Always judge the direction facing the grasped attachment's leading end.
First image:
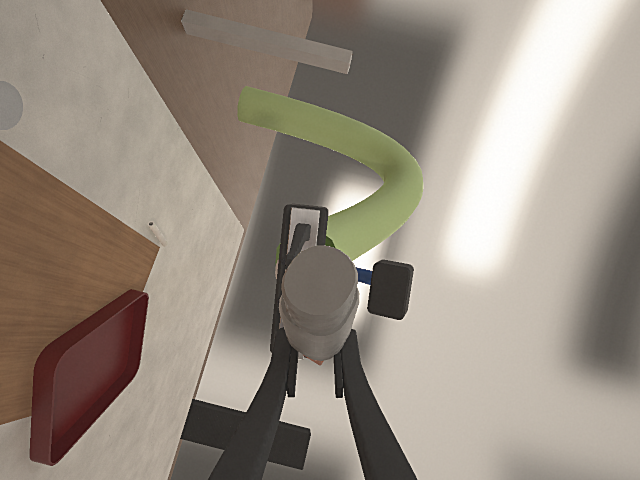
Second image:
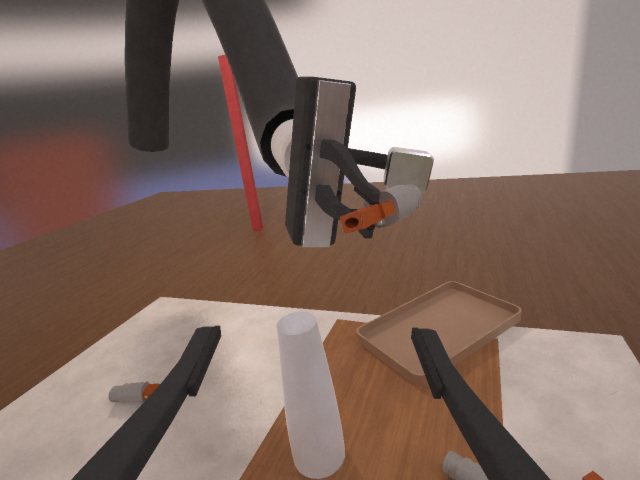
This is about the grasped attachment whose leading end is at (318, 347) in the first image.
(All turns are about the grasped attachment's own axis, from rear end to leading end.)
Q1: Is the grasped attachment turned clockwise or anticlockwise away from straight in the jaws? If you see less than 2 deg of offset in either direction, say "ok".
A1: Anticlockwise
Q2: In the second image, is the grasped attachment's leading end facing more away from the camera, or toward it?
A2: Toward
